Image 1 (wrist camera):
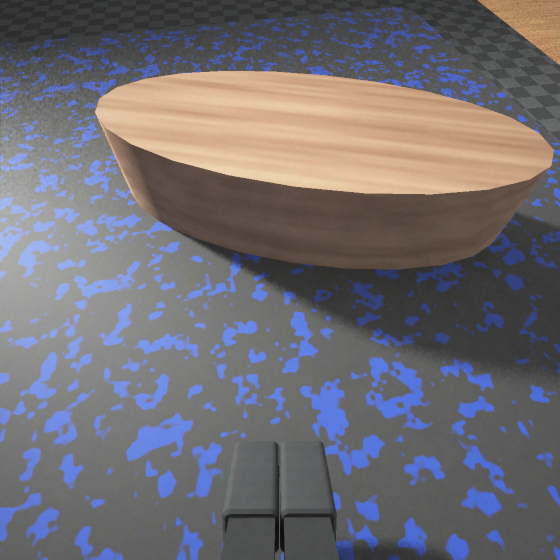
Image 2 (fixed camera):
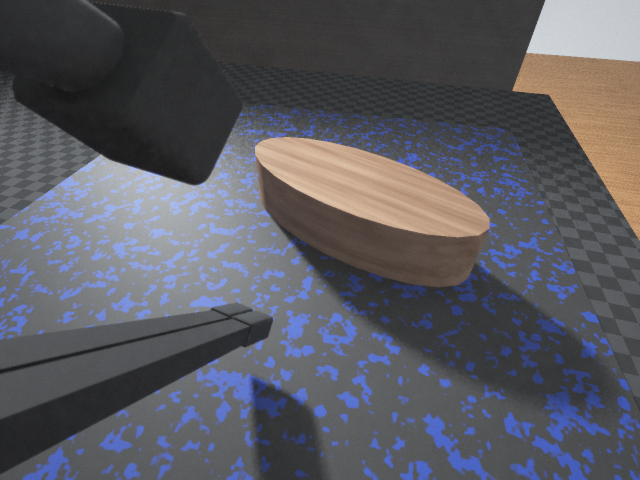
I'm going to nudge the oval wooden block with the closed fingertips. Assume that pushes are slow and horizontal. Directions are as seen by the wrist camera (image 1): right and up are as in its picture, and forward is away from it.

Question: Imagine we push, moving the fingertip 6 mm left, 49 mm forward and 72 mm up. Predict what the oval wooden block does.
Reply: It slides, and turns clockwise by about 15° (seen from above).

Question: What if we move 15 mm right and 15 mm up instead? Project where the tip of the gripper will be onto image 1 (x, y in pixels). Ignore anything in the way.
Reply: (350, 387)

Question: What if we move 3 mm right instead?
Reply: (294, 458)
